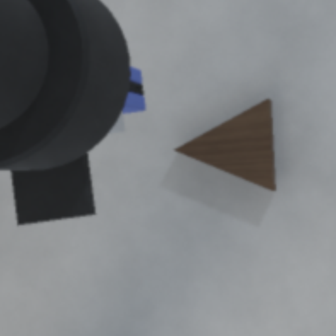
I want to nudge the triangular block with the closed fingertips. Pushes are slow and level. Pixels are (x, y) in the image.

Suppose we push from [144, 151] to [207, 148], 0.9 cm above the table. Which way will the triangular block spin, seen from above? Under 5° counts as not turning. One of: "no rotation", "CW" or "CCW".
no rotation
